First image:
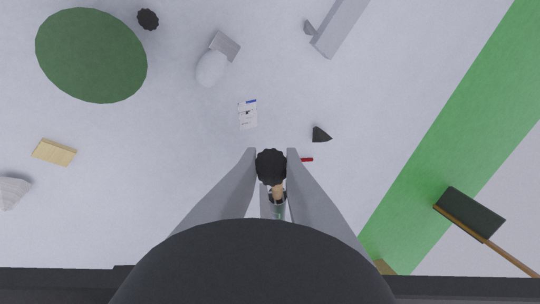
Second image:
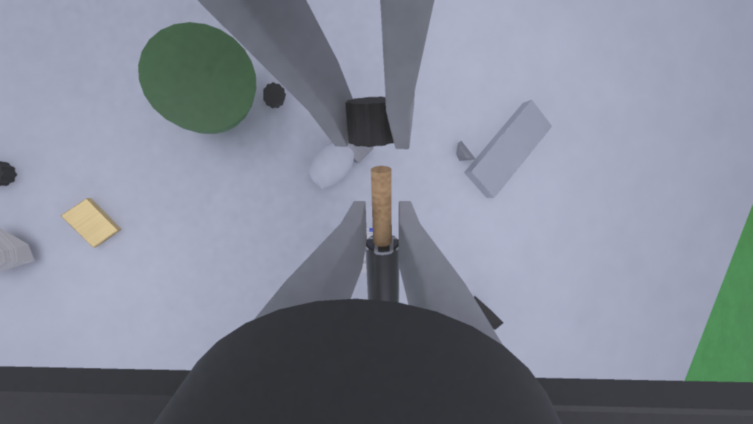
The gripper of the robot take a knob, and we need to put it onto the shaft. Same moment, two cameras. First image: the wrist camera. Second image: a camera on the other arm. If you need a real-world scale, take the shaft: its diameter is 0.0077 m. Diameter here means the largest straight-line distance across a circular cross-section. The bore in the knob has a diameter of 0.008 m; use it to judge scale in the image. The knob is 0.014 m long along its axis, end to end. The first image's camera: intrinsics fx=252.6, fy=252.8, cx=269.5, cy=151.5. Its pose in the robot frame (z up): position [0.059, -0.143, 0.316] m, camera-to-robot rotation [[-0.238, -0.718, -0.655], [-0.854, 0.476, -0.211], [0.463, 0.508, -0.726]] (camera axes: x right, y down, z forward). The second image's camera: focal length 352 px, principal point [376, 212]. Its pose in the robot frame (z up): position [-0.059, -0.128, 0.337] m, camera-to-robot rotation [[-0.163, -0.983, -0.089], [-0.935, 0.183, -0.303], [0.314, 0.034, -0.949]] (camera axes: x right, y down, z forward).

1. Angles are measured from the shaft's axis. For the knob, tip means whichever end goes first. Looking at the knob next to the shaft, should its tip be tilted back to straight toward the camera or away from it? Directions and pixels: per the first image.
Its tip should be tilted back away from the camera.

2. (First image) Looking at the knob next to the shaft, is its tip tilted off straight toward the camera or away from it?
Its tip is tilted off toward the camera.

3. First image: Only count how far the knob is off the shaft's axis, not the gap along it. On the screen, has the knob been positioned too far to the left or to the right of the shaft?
It has been positioned too far to the left.

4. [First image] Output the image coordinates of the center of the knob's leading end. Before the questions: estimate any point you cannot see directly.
[272, 172]

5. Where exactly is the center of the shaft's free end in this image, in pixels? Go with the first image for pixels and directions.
[277, 179]

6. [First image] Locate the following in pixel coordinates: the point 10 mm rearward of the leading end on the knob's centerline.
[271, 165]

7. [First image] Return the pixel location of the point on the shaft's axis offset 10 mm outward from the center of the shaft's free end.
[276, 173]

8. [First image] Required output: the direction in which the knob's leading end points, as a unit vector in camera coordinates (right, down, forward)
[0.06, 0.48, 0.87]

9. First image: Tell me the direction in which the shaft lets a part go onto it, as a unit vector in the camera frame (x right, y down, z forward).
[0.03, 0.45, 0.89]

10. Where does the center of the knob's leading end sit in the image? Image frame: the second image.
[372, 140]

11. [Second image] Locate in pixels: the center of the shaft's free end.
[381, 169]

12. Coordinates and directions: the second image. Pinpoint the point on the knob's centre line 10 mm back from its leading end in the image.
[371, 111]

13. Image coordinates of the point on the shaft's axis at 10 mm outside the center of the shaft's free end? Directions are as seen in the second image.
[380, 142]

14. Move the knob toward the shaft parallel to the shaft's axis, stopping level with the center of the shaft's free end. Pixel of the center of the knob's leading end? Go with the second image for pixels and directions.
[373, 168]

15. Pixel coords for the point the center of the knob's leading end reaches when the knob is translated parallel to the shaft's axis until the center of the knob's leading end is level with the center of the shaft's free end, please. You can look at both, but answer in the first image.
[272, 179]
